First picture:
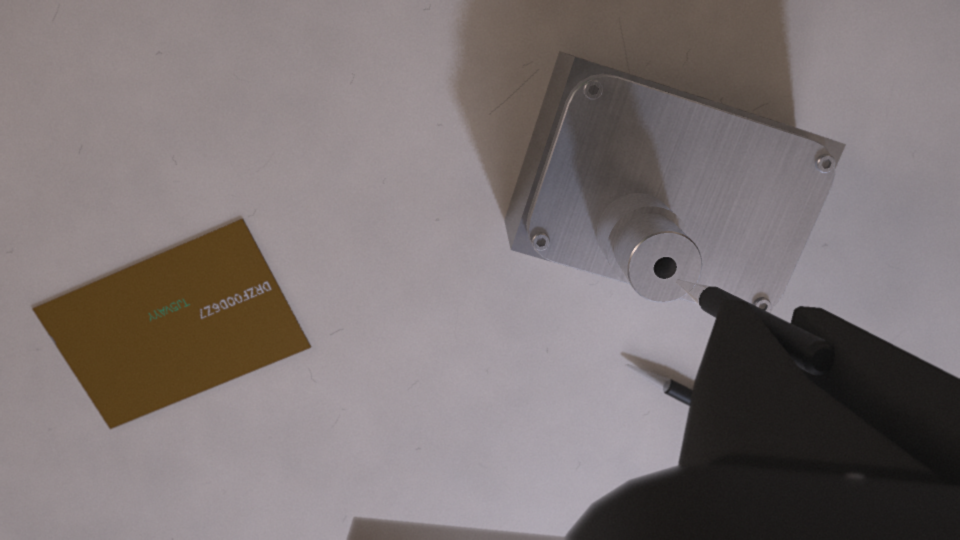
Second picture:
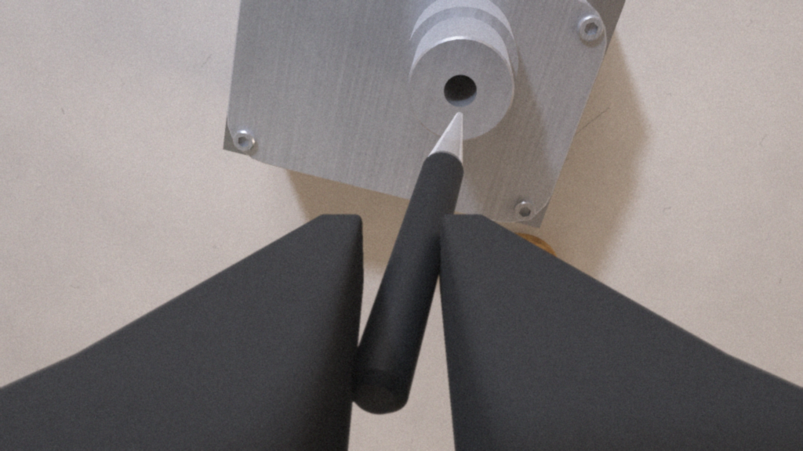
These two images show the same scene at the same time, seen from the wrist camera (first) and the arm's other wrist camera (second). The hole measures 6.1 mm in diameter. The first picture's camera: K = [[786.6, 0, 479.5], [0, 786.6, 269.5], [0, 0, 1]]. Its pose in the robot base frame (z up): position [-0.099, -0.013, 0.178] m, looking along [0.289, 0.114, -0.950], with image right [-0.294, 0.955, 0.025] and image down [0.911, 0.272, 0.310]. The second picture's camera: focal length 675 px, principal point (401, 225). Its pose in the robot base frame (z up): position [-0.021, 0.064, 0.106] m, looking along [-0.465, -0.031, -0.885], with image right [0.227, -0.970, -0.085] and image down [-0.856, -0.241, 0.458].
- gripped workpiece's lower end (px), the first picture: (678, 281)
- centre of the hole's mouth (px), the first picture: (665, 267)
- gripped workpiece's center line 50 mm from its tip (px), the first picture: (784, 339)
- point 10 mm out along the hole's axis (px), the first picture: (675, 280)
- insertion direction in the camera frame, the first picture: [-0.03, -0.31, 0.95]
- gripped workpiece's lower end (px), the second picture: (459, 115)
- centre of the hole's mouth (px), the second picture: (460, 91)
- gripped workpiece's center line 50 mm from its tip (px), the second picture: (400, 312)
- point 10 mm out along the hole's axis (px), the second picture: (459, 107)
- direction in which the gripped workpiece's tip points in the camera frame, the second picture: [0.20, -0.56, 0.81]
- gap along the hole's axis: 12 mm
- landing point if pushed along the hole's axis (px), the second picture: (460, 93)
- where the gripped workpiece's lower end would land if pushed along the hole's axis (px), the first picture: (665, 265)

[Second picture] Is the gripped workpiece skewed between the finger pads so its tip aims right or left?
right

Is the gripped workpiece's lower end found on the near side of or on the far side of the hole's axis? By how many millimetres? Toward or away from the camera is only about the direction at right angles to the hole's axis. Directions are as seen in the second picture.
far side, 1 mm

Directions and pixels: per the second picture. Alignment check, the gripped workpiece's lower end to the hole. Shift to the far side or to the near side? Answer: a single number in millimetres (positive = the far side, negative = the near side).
-1

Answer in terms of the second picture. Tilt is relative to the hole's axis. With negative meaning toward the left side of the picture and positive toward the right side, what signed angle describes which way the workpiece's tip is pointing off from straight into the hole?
+7°

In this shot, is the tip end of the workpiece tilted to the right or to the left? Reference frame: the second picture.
It's tilted to the right.

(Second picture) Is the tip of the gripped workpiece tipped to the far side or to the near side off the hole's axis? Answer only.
near side

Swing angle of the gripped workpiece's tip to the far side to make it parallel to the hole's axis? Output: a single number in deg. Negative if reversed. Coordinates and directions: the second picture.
+7
